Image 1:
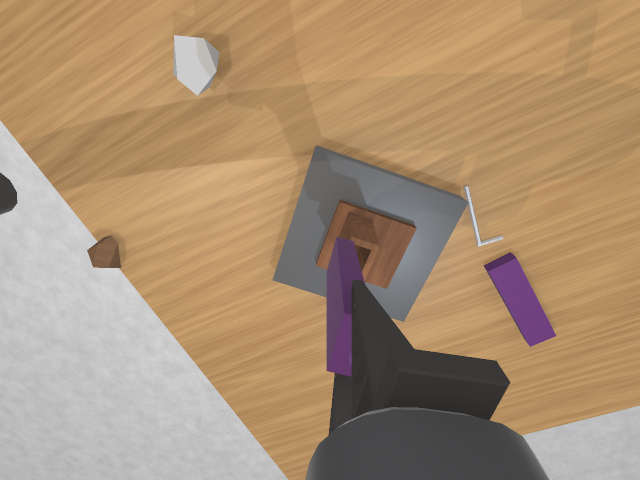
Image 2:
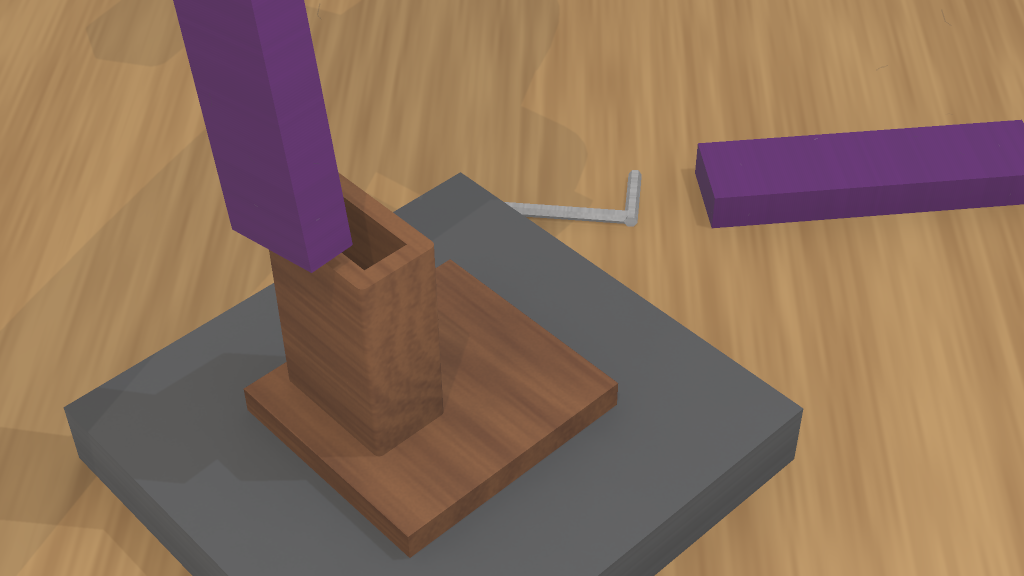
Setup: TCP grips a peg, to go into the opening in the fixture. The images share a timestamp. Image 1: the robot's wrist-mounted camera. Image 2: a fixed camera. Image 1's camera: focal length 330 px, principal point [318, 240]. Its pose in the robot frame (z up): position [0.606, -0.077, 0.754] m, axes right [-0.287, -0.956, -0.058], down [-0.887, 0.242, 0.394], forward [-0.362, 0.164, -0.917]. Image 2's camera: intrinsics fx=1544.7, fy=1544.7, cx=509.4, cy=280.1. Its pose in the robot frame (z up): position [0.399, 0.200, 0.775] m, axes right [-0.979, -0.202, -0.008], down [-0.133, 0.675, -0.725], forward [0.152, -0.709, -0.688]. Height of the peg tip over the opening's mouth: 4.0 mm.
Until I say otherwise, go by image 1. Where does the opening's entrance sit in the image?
[356, 263]
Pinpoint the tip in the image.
[339, 257]
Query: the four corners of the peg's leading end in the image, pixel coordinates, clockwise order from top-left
[336, 237], [353, 241], [343, 276], [326, 272]
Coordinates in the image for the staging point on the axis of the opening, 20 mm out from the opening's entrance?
[357, 276]
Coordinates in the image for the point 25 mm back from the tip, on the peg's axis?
[341, 269]
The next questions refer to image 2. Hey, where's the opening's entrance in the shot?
[347, 227]
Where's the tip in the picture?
[291, 237]
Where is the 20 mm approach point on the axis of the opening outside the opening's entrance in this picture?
[340, 162]
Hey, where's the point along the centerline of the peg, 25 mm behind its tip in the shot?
[271, 147]
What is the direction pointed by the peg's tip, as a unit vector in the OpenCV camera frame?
[0.09, 0.78, 0.62]
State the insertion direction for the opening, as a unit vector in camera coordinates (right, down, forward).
[0.01, 0.73, 0.69]
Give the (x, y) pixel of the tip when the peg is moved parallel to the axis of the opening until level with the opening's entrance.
[293, 249]
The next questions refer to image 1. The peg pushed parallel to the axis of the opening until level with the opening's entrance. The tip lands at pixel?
[339, 254]
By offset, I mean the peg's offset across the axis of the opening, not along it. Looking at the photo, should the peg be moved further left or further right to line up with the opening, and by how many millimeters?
Further right, 12 mm
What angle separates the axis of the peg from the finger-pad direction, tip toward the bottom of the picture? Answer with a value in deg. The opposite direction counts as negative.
7.3
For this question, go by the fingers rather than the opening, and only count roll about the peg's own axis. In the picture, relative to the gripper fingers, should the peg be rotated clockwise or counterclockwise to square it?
It should be rotated counterclockwise.
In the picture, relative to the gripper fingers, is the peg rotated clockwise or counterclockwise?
It's rotated clockwise.
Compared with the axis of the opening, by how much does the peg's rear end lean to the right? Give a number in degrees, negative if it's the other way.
2.5
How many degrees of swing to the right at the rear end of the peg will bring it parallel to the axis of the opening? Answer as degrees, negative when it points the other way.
-2.5
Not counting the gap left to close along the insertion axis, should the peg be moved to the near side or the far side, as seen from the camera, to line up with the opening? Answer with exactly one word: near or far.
far
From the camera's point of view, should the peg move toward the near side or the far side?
Toward the far side.
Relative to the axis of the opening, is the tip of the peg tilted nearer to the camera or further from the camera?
further
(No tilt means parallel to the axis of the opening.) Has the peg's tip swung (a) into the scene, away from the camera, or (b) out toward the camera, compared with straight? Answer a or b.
a
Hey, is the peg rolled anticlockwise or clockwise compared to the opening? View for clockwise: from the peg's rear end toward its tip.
anticlockwise
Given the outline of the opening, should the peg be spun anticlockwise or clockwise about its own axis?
clockwise
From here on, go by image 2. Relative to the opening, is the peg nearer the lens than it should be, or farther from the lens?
Nearer
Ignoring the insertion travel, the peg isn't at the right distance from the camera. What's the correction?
Move it farther from the camera.
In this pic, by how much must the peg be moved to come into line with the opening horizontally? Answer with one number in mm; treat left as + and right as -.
-13 mm
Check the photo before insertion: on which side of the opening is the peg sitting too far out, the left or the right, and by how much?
The left, 13 mm
